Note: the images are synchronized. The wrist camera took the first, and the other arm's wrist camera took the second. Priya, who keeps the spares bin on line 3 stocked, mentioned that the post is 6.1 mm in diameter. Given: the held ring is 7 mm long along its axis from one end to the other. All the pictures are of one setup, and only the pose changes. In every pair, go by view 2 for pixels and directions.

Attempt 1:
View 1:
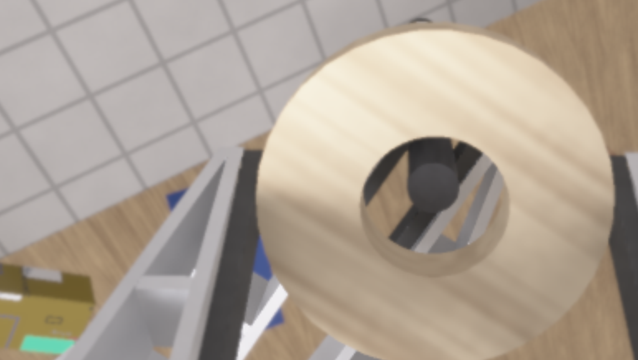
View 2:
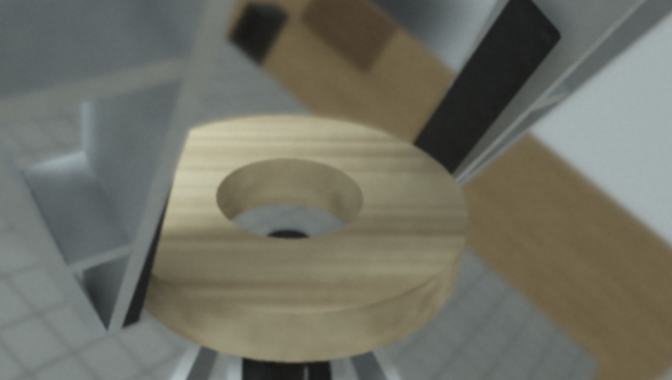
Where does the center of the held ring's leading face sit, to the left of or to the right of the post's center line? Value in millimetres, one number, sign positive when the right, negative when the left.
0.0
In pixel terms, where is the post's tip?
(287, 244)
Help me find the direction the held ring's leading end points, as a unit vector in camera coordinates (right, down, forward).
[-0.01, 0.78, 0.62]

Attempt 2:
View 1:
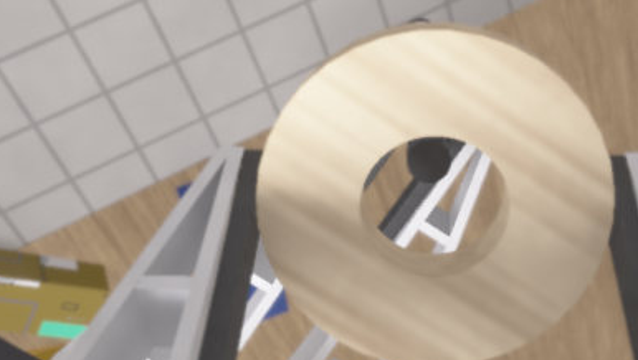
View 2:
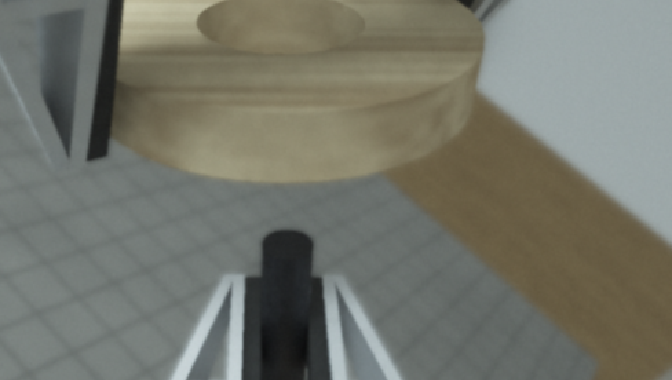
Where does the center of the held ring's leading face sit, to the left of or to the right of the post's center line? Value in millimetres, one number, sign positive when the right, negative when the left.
-1.5
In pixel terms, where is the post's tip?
(287, 244)
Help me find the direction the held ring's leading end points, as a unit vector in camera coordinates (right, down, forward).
[0.00, 0.78, 0.63]

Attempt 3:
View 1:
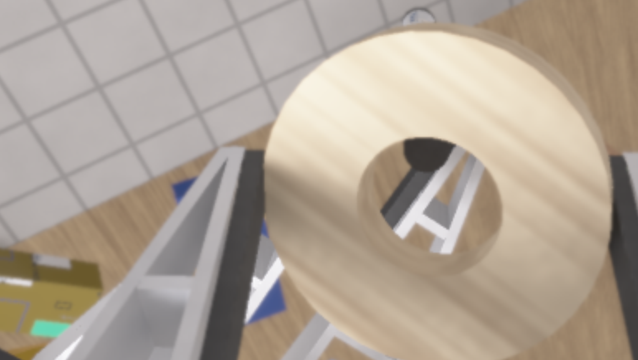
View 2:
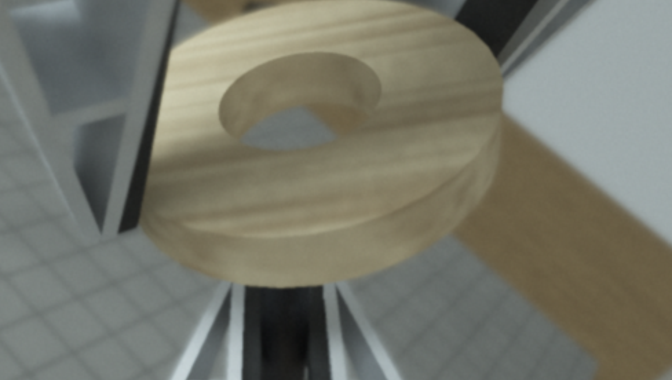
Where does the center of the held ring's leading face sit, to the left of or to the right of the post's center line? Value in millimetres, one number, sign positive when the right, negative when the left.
1.7
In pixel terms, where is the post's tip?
(287, 244)
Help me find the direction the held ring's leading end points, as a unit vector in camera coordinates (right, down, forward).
[0.18, 0.67, 0.72]

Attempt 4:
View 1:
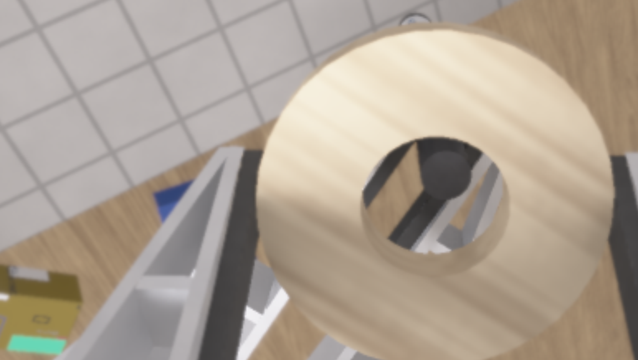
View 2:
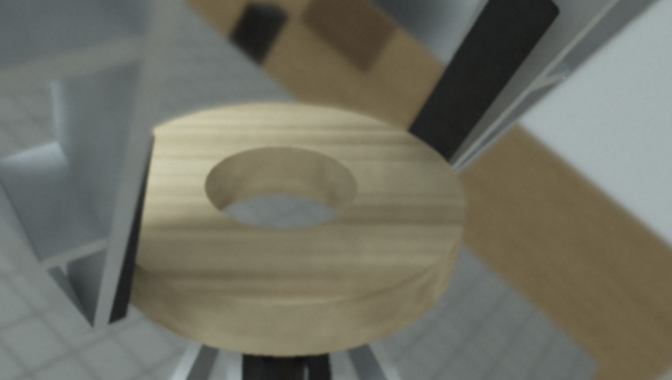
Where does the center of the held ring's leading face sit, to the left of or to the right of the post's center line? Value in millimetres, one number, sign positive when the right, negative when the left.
-1.0
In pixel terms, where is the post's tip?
(287, 244)
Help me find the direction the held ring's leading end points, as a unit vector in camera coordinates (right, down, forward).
[-0.01, 0.78, 0.63]
